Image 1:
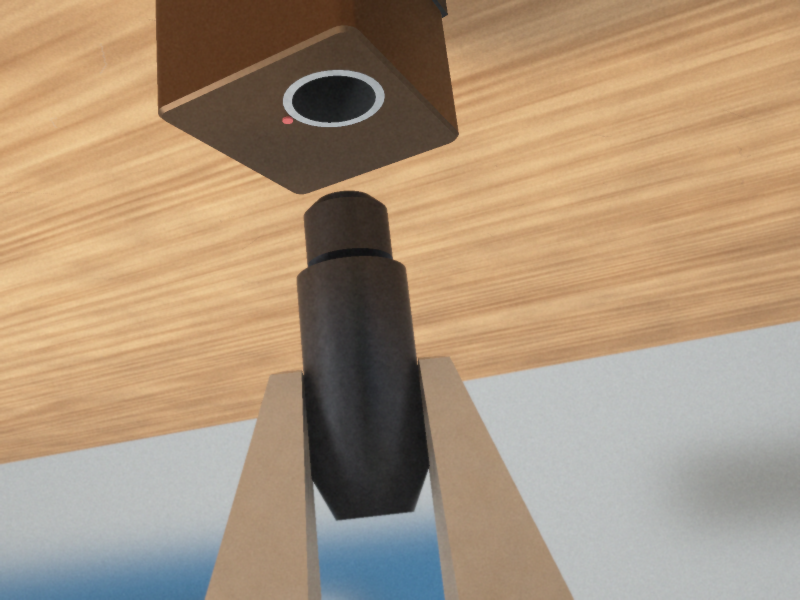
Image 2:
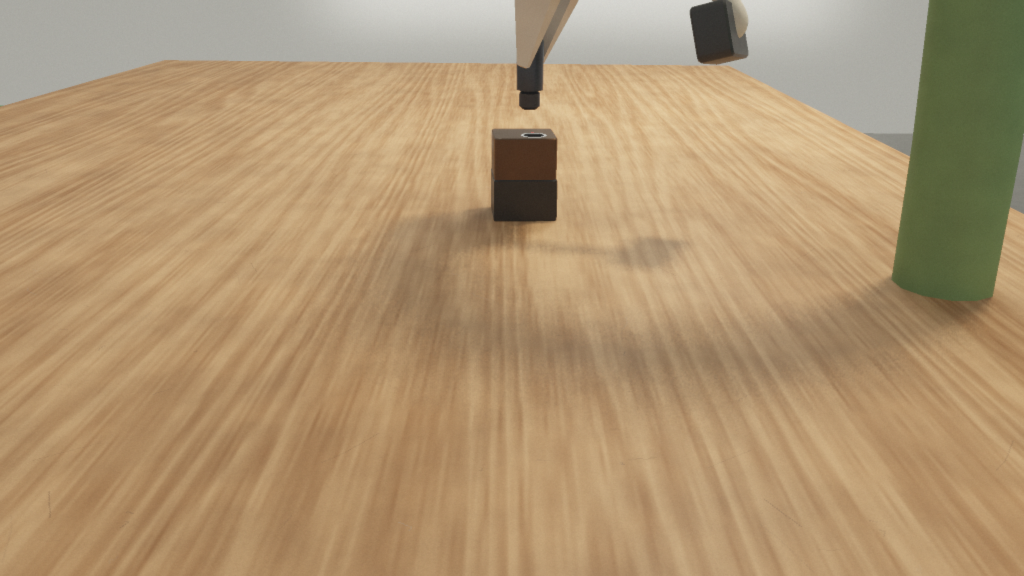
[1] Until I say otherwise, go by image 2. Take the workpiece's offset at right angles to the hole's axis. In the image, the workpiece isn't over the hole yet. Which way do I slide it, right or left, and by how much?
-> Right, 4 mm

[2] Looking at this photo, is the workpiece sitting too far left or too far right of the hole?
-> It's sitting too far left.

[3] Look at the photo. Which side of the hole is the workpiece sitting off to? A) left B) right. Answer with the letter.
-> A

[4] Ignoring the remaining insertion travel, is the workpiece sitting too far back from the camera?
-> Yes.

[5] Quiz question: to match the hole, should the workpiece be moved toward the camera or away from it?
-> Toward it
